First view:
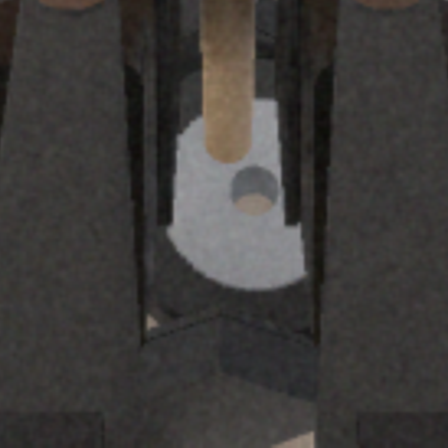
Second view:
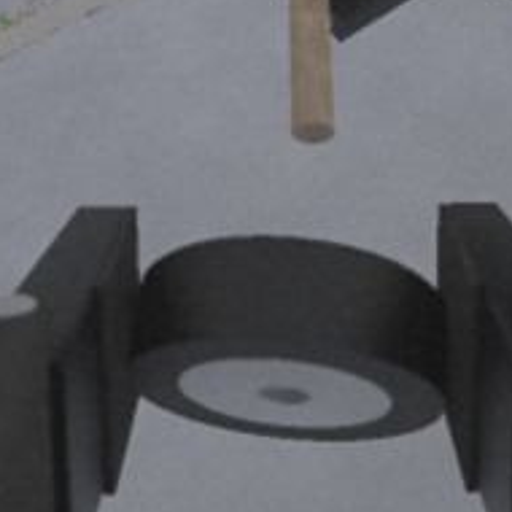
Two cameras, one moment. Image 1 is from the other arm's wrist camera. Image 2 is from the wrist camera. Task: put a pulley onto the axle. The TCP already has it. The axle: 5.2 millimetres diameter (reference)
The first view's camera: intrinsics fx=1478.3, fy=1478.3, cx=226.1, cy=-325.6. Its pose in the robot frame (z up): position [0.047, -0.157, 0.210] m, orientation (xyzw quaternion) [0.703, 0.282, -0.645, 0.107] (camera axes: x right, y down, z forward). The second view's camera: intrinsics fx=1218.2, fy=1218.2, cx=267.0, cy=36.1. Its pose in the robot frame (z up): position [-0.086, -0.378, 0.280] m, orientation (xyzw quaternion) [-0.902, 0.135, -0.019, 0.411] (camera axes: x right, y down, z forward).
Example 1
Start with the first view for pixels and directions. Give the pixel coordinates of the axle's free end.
[228, 140]

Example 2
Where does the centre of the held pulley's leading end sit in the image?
[254, 190]

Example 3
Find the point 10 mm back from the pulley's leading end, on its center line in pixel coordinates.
[254, 215]

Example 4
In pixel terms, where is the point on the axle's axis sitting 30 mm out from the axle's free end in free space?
[227, 249]

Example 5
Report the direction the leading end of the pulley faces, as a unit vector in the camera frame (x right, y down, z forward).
[-0.01, -0.59, -0.81]

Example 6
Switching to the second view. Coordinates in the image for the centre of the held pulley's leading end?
[293, 296]

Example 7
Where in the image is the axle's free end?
[313, 133]

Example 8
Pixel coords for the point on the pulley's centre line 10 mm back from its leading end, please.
[285, 384]

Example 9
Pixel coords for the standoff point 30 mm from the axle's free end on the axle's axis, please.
[322, 383]

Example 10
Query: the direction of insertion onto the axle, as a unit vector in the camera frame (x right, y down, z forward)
[-0.01, -0.83, 0.56]

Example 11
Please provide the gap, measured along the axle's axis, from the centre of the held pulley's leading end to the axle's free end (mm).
19.0 mm

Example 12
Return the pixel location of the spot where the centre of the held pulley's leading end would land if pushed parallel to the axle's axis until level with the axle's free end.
[290, 146]

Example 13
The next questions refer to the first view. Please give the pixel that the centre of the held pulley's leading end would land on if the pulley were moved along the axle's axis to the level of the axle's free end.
[257, 117]

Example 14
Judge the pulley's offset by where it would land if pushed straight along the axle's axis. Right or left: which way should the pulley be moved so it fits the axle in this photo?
left

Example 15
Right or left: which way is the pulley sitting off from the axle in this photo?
right

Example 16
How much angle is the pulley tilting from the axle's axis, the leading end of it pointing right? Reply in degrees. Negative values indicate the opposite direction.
-0.3

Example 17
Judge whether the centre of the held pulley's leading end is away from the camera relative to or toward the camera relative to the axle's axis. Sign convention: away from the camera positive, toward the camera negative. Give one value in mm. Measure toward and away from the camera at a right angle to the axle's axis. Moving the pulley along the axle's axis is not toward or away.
+2.8

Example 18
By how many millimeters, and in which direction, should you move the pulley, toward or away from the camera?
2.8 mm toward the camera

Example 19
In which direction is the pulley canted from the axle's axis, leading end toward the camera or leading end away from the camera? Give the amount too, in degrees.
toward, 6.6 deg

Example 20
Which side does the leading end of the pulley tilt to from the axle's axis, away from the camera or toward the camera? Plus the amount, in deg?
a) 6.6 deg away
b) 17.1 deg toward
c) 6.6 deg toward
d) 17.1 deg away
c
